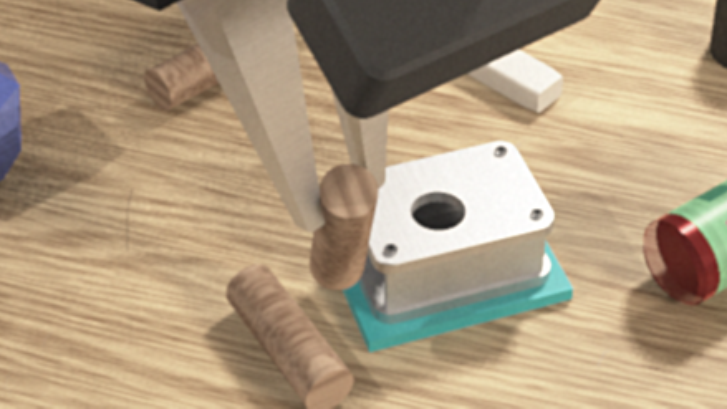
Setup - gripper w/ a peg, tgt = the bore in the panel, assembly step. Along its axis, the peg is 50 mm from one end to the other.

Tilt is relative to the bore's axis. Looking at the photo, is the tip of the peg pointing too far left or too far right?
It's pointing too far left.
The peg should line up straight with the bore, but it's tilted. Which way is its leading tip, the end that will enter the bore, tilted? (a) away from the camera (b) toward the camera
a
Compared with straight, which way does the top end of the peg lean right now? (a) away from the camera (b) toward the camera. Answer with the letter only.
b
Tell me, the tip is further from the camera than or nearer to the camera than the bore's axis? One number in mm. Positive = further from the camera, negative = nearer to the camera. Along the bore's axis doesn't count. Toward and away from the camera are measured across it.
-31.6
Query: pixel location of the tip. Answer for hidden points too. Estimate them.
(336, 264)
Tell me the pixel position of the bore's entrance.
(438, 210)
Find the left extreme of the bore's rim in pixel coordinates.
(410, 210)
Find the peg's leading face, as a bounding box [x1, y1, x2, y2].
[309, 238, 364, 290]
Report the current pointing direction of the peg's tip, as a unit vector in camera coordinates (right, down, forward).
[-0.13, 0.55, 0.83]
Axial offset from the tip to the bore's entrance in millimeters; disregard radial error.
9.0 mm
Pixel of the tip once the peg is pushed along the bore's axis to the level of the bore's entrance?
(336, 285)
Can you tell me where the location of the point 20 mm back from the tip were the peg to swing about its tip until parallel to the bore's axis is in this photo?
(336, 214)
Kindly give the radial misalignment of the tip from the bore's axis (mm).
43.8 mm
